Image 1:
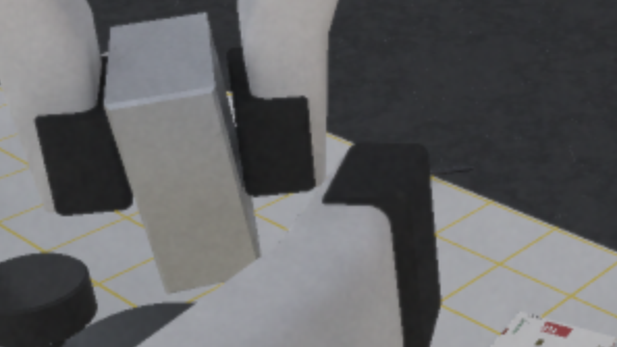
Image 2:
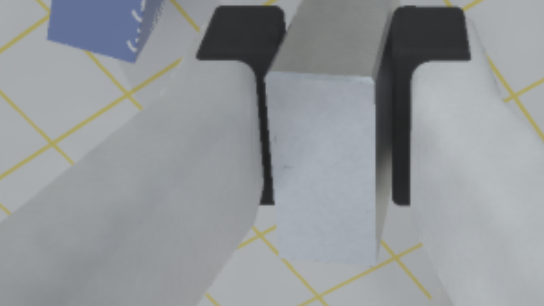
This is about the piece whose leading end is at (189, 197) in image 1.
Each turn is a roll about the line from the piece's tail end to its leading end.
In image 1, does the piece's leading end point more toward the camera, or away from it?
toward
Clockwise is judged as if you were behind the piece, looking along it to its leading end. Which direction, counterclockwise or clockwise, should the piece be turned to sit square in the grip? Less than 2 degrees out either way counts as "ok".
counterclockwise
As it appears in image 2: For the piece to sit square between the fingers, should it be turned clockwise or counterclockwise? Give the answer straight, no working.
counterclockwise
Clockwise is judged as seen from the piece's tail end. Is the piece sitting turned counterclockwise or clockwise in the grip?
clockwise
